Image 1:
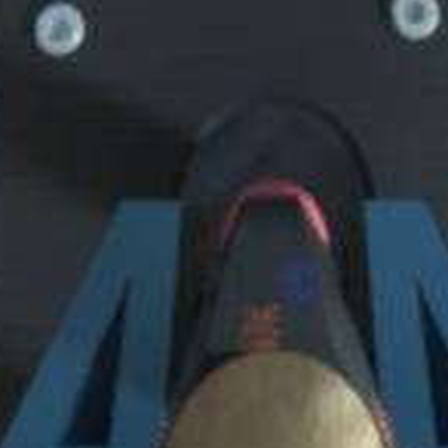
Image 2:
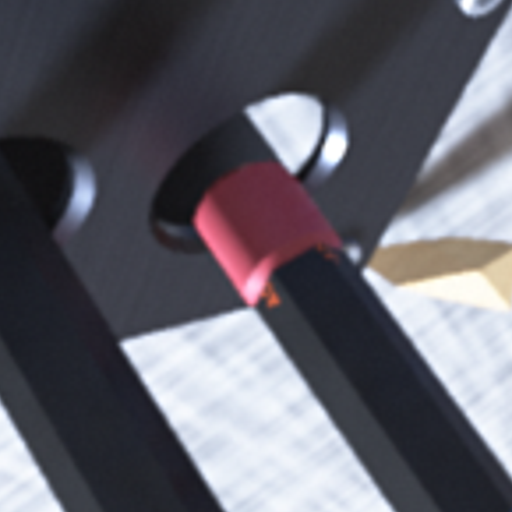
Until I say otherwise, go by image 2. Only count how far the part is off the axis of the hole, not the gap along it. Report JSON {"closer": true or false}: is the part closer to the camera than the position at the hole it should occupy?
{"closer": true}
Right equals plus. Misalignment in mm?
-1.4 mm
